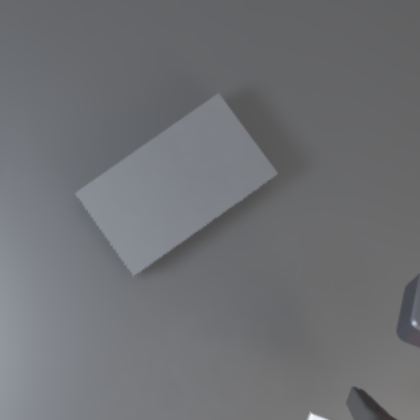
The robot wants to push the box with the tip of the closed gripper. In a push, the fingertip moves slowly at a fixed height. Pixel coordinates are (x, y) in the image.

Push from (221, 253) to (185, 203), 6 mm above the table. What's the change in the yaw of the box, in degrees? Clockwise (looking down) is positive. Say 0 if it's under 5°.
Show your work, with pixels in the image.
In the image, it goes mostly up.
The center of mass is at (175, 185).
The push's line passes through the center of mass.
Pushing up, through the center of mass, slides it with almost no turn.
Answer: 0
